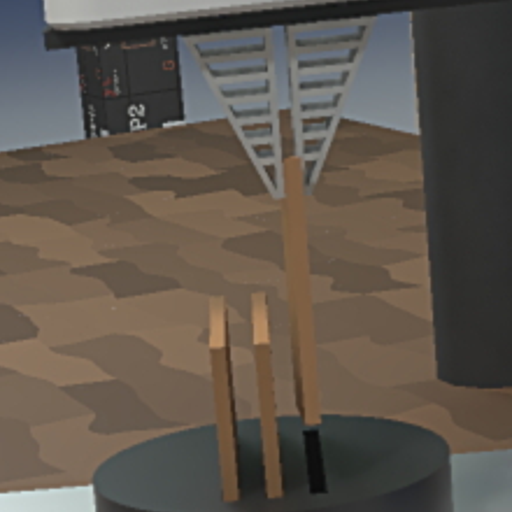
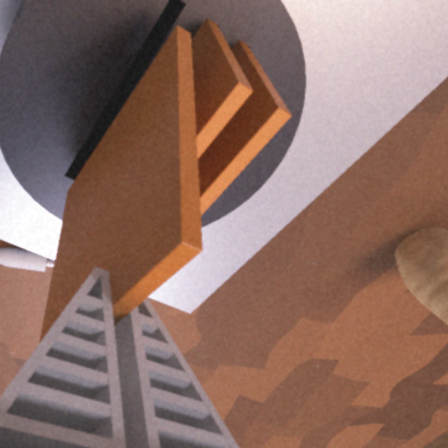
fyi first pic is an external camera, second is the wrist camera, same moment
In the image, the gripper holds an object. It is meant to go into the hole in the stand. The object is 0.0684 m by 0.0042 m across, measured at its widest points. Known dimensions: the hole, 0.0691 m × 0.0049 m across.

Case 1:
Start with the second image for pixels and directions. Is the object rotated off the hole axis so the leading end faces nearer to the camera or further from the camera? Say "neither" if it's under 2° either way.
Nearer
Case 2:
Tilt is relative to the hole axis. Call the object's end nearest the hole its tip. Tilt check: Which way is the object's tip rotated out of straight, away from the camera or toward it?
The tip is rotated 7.9° toward the camera.
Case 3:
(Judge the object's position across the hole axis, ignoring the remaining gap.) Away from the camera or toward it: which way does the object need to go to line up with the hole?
toward
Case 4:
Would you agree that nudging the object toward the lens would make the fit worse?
No
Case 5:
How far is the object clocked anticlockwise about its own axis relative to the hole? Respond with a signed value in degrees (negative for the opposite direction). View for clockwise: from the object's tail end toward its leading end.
1.4
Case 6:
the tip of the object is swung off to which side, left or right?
right
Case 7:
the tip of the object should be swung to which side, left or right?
left
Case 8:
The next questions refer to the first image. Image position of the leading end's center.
[307, 415]
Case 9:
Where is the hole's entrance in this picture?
[314, 460]
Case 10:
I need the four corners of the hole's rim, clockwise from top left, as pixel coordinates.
[302, 430], [318, 429], [327, 492], [310, 494]
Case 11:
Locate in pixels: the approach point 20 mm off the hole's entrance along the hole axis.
[309, 394]
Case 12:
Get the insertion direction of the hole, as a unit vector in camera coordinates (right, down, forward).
[0.11, 0.95, 0.28]
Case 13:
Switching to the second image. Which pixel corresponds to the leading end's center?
[118, 125]
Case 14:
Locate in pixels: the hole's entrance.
[117, 101]
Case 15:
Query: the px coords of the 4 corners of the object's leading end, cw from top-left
[177, 24], [190, 33], [77, 195], [67, 190]
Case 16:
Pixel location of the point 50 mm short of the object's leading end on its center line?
[105, 247]
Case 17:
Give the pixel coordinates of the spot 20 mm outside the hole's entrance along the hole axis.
[119, 130]
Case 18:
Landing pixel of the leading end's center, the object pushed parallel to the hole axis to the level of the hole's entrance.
[117, 105]
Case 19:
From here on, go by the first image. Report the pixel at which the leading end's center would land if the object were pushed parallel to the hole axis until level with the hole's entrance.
[311, 459]
